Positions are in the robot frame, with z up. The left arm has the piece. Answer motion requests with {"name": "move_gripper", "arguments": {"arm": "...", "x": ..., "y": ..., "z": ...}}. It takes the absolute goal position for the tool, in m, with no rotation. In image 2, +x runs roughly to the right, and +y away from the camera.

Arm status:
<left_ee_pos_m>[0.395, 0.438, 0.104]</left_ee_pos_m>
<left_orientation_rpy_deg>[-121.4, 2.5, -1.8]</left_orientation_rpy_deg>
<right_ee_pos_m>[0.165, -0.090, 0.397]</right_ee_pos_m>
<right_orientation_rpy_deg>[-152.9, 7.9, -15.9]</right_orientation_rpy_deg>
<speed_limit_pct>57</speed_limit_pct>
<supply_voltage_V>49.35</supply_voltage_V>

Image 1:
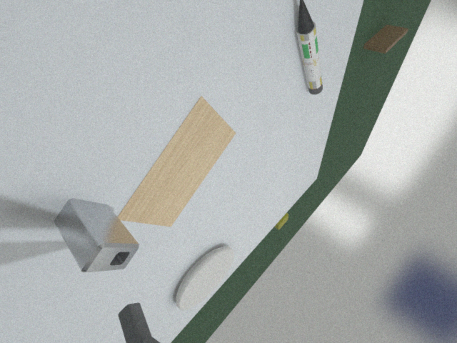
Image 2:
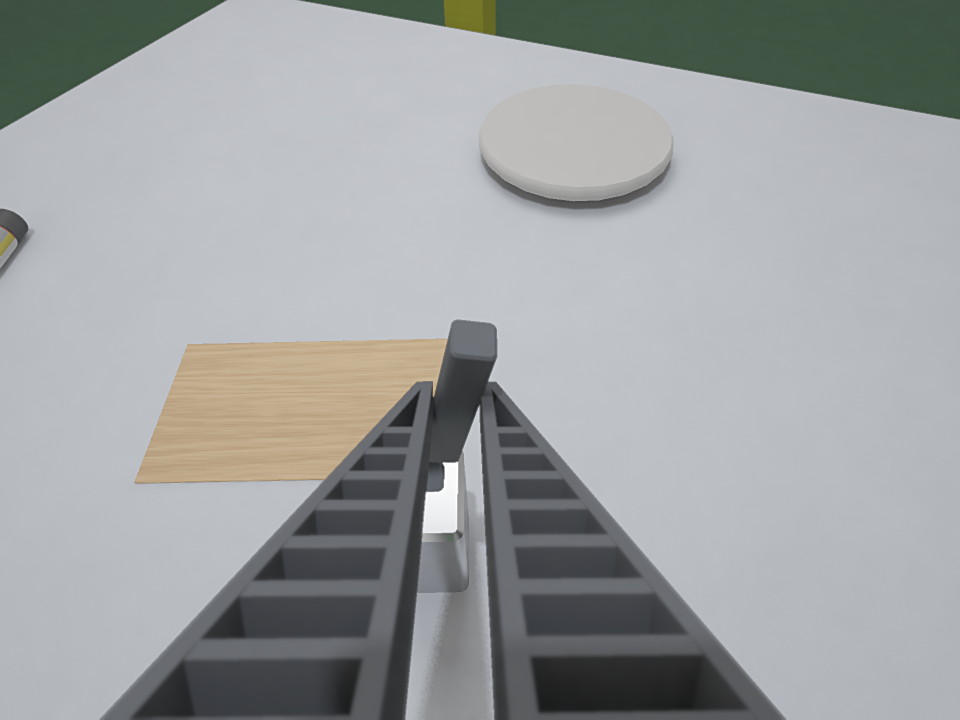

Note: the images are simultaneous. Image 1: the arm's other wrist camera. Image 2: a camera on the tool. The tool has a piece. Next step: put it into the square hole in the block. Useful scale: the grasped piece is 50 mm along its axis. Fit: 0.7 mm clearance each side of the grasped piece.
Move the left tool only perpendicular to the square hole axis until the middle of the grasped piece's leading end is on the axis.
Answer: {"name": "move_gripper", "arguments": {"arm": "left", "x": 0.389, "y": 0.446, "z": 0.104}}
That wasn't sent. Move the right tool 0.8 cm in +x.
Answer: {"name": "move_gripper", "arguments": {"arm": "right", "x": 0.173, "y": -0.090, "z": 0.397}}
